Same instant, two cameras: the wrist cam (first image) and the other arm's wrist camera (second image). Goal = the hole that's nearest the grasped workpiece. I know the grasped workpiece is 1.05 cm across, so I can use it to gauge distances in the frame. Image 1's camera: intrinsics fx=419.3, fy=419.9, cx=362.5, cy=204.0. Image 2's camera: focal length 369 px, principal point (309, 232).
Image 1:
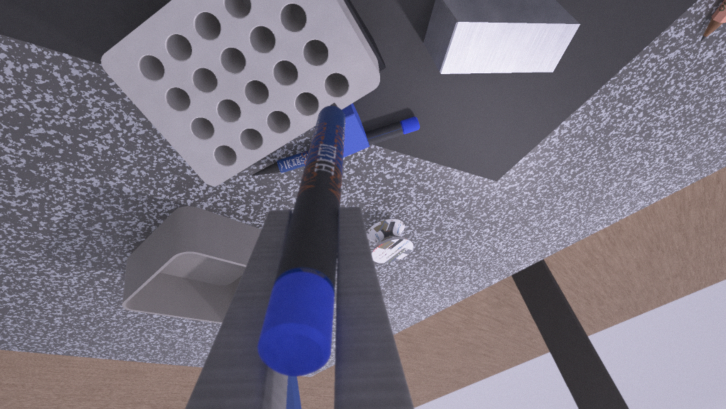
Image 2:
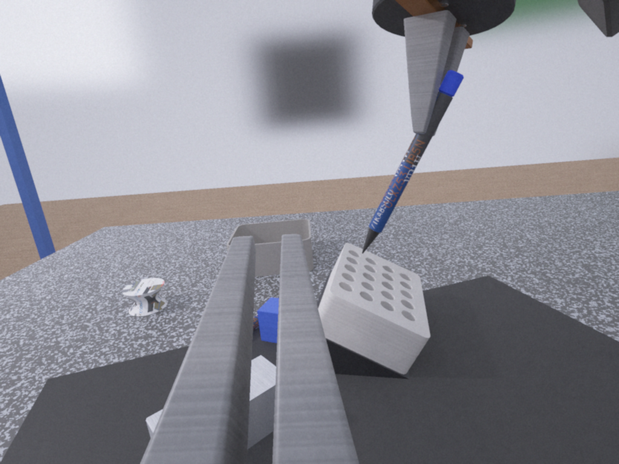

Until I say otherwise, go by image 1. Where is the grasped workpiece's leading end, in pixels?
(334, 103)

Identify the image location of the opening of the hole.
(336, 85)

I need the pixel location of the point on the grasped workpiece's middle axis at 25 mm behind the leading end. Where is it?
(331, 121)

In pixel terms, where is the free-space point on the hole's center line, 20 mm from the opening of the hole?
(334, 96)

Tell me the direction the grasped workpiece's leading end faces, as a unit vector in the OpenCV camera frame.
[-0.02, -0.48, 0.88]

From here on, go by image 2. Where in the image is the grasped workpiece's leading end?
(362, 253)

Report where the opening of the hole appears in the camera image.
(346, 286)

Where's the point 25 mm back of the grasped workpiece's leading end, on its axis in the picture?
(377, 225)

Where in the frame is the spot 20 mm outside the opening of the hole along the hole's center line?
(356, 265)

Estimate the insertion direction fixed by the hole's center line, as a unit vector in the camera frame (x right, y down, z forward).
[-0.37, 0.85, 0.37]

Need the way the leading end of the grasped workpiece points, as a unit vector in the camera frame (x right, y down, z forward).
[-0.37, 0.84, 0.39]

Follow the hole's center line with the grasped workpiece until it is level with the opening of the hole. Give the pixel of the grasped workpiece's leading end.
(345, 286)

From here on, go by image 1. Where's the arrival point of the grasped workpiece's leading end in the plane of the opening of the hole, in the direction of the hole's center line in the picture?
(338, 85)

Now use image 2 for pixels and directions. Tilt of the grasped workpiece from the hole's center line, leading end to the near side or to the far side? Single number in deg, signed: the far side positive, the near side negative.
1

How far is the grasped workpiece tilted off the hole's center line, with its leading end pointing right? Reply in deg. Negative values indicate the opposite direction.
-1

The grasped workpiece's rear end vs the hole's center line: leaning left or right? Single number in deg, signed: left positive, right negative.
-1

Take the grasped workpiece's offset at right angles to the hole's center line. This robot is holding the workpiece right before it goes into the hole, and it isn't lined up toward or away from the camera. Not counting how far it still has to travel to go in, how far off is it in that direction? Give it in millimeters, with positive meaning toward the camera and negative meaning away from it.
+0.8 mm

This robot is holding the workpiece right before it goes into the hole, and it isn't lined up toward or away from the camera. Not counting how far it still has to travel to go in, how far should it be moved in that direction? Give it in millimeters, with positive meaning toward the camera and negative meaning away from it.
-0.8 mm

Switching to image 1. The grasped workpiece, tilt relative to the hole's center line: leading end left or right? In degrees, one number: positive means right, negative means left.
-1

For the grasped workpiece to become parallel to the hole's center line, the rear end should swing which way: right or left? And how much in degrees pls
1° left
